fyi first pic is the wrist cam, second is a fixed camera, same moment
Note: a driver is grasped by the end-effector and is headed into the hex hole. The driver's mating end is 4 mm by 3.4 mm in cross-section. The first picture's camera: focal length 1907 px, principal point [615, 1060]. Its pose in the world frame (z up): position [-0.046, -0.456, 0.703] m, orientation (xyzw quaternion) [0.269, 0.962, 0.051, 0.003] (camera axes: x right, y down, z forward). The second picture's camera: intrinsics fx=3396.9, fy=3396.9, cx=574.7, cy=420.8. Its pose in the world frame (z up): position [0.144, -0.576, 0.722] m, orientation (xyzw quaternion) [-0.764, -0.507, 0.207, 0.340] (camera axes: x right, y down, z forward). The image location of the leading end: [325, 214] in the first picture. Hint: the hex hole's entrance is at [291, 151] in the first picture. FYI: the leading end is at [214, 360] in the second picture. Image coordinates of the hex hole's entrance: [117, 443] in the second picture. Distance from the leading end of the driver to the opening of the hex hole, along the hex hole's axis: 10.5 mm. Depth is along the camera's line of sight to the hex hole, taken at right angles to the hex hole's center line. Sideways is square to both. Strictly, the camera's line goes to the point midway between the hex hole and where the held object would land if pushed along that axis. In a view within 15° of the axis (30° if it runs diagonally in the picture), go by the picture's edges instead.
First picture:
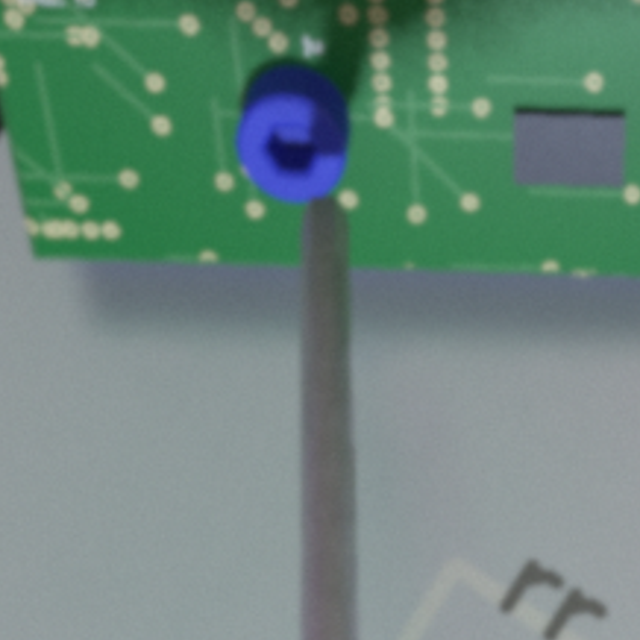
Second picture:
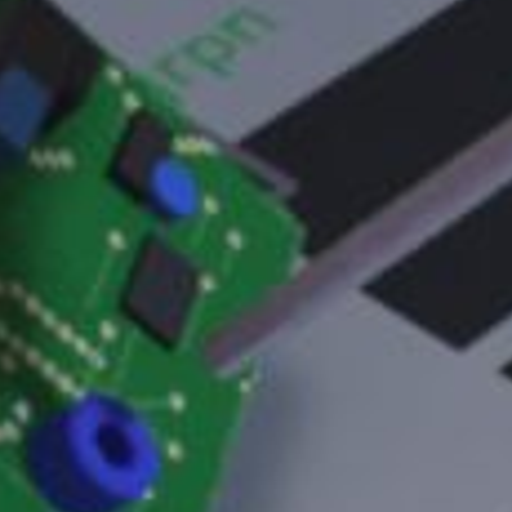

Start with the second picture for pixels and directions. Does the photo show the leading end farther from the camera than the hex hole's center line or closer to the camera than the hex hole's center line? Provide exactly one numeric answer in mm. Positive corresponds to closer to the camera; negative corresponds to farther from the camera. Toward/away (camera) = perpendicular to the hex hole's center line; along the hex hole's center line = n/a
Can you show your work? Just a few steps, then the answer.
The second picture: leading end at [214, 360], hex hole at [117, 443]
The first picture: leading end at [325, 214], hex hole at [291, 151]
Let g be the gap along the axis, d the offset away from the second picture's camera, and s the offset downward in the second picture
s ≈ -1.5 mm
In the second picture it looks 10.4 mm out along the axis: 0.77 g + 0.64 d = 10.4
In the first picture it looks 3.9 mm across the axis (right is positive): 0.99 d - 0.14 s = 3.9
Solving: g = 10.4 mm, d = 3.7 mm
Answer: -3.7

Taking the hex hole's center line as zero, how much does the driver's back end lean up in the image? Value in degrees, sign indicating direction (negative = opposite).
+2

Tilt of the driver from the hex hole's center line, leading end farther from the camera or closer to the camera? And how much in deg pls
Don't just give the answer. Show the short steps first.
If it were straight, the driver would be seen about 52° from end-on
It's seen about 58° from end-on
Its back end leans 58 - 52 = 6° farther from the camera, so its leading end points closer to the camera
Answer: 6 degrees closer

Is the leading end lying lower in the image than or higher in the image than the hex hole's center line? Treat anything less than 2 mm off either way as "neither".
neither
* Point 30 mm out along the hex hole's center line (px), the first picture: [250, 334]
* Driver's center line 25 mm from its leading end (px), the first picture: [326, 377]
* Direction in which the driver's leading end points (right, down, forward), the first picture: [-0.10, -0.78, 0.62]
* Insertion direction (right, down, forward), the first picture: [0.00, -0.78, 0.62]
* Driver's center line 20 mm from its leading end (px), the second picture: [386, 237]
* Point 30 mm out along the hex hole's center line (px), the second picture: [365, 285]
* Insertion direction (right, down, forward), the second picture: [-0.73, 0.42, 0.54]
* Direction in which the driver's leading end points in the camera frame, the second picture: [-0.74, 0.48, 0.47]
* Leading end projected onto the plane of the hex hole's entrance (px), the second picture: [131, 413]
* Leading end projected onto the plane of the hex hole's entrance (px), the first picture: [336, 155]
